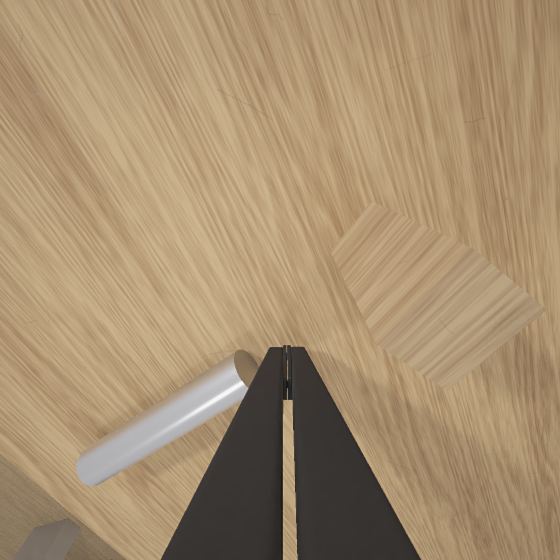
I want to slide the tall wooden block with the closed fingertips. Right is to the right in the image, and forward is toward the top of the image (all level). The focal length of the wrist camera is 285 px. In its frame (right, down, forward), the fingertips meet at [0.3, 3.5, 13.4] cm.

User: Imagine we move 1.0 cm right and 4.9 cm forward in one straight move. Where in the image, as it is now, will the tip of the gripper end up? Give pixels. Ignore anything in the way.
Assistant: [313, 255]

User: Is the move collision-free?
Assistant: No
